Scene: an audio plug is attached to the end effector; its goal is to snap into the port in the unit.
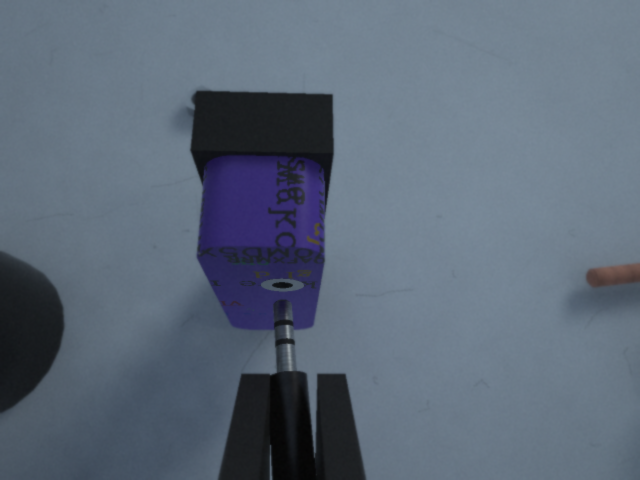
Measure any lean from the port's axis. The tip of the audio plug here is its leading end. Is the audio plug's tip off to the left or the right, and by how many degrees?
The left, 5°

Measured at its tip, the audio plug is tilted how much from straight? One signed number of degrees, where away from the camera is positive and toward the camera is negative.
+9°

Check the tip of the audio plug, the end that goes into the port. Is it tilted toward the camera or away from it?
Away from it
